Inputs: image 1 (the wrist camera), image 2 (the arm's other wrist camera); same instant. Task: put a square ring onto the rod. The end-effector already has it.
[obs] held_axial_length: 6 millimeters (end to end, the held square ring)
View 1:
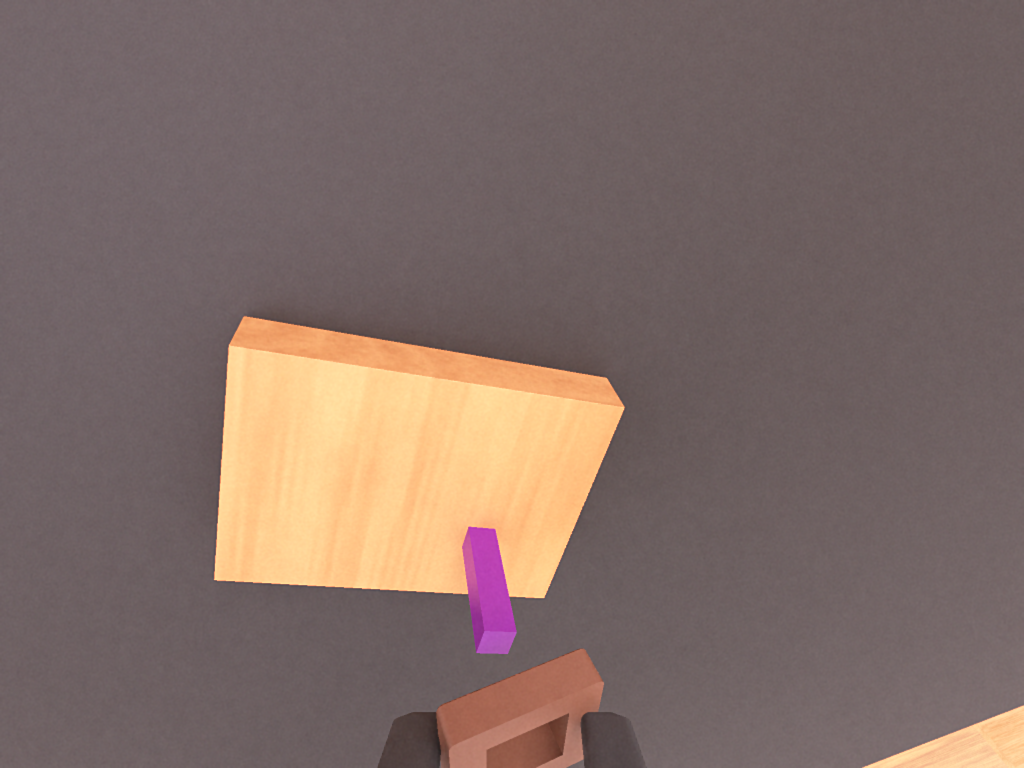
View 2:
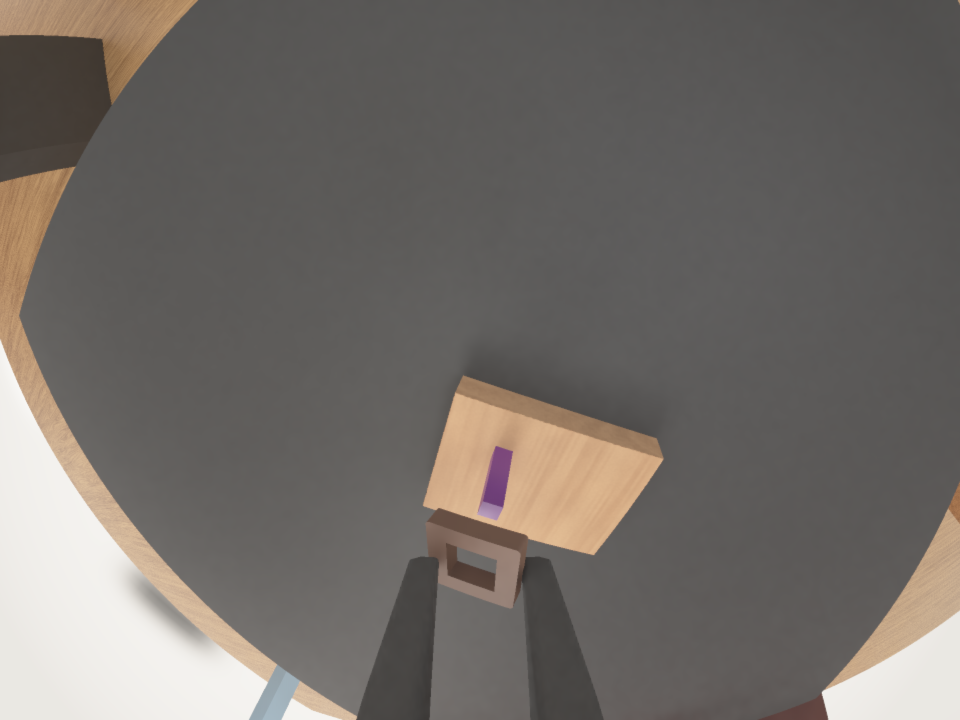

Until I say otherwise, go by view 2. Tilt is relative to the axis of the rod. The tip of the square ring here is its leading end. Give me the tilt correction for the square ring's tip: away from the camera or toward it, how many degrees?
Toward the camera, 2°
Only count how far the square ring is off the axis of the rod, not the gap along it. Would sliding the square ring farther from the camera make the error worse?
Yes
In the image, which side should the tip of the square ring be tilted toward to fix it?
Left
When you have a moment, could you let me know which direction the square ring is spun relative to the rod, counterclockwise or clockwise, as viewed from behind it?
Counterclockwise
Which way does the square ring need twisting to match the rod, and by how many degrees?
Clockwise, 16°
